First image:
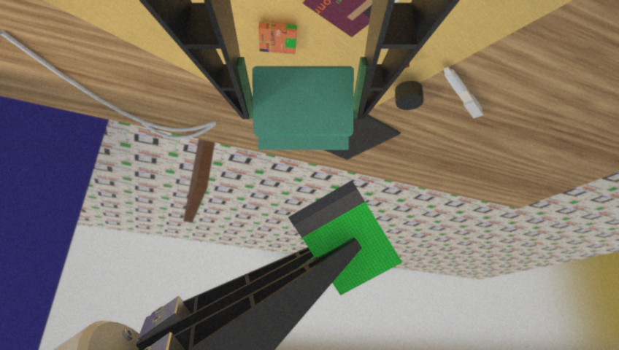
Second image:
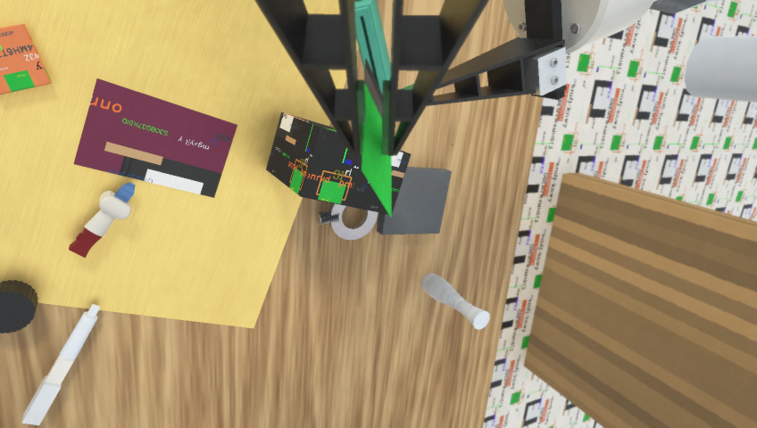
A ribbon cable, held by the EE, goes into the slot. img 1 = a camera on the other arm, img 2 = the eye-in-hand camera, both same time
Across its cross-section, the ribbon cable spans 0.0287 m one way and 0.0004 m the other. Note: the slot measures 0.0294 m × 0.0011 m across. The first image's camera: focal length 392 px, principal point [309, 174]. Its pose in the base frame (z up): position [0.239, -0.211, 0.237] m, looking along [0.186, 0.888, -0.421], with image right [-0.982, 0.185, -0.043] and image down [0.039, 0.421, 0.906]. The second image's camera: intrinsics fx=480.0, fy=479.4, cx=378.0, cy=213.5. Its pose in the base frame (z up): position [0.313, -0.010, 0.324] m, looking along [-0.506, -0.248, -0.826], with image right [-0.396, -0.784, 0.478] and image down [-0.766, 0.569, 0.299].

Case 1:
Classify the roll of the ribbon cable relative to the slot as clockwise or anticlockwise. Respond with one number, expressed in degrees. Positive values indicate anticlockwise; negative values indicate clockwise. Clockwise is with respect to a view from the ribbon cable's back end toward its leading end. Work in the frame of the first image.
+3
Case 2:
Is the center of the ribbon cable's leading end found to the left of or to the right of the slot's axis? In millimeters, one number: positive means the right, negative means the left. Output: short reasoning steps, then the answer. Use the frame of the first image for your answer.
Leading end at [319, 198], slot at [303, 149]
Gap along the axis ≈ 18.9 mm
Pushed straight in, it lands at [319, 149]
Its miss has a component of 16.3 px to the right
Scale that way ≈ 2.64 px/mm
Offset = 16.3 / 2.64 = 6.2 mm
=> +6.2
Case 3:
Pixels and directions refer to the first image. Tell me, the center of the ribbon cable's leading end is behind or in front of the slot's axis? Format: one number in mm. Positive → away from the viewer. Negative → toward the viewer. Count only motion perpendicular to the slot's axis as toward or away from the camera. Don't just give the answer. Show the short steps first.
The first image: leading end at [319, 198], slot at [303, 149]
The second image: leading end at [379, 89], slot at [371, 59]
Let g be the gap along the axis, d the offset away from the first image's camera, and s the offset to the right in the first image
s ≈ 6.2 mm
In the first image it looks 19.0 mm out along the axis: 1.0 g - 0.07 d = 19.0
In the second image it looks 5.0 mm across the axis (right is positive): -0.88 d + 0.47 s = 5.0
Solving: g = 18.8 mm, d = -2.4 mm
=> -2.4
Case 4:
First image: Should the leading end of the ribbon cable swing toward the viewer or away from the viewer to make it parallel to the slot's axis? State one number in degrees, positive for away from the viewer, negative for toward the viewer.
+7
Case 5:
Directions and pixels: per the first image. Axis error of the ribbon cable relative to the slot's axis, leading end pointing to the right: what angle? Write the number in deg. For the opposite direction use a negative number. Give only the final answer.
-32
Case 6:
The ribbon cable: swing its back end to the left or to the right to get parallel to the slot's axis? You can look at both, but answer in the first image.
left
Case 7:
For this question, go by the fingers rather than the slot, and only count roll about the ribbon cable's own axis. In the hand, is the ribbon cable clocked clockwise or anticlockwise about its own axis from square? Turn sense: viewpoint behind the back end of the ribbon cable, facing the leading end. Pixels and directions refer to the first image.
anticlockwise
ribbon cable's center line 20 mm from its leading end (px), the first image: [346, 240]
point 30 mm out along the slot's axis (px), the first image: [303, 225]
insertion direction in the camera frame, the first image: [0.00, -0.99, -0.13]
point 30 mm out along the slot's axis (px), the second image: [365, 82]
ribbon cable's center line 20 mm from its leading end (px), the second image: [378, 139]
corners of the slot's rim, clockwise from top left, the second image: [360, 17], [363, 16], [381, 98], [378, 98]
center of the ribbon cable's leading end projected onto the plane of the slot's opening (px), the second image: [381, 75]
